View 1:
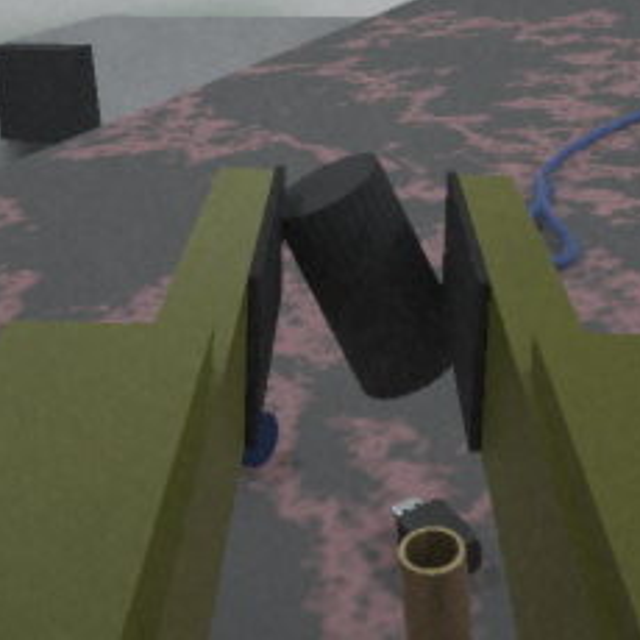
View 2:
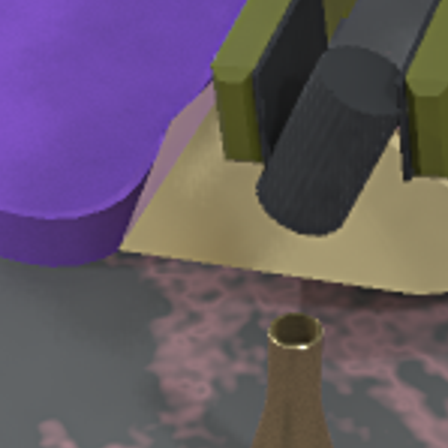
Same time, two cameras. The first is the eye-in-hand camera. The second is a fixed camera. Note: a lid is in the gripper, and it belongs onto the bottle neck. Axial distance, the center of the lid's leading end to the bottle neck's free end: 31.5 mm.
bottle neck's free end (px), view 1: x=431, y=549
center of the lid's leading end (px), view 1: x=412, y=359
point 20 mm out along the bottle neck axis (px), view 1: x=421, y=429
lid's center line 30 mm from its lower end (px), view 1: x=326, y=188
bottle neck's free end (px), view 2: x=295, y=329
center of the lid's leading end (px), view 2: x=301, y=201
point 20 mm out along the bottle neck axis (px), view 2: x=297, y=249
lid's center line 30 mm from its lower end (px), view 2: x=363, y=82
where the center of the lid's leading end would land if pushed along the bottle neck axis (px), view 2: x=297, y=330
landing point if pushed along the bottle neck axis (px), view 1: x=429, y=549
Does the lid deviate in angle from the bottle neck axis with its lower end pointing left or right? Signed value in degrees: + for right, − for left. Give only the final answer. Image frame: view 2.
-19.8
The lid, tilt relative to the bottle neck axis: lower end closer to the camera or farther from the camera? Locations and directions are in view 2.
farther
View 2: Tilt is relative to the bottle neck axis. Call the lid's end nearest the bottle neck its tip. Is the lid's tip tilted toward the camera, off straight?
No.
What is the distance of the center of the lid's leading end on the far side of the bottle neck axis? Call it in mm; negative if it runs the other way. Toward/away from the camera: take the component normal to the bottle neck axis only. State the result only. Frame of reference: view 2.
-0.1
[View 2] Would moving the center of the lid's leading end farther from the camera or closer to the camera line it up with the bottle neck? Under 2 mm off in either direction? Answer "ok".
ok
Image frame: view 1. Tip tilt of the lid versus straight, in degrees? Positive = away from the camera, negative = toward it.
+1.7°
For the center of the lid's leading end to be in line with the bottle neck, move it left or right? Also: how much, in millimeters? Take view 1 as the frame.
right, 0.3 mm
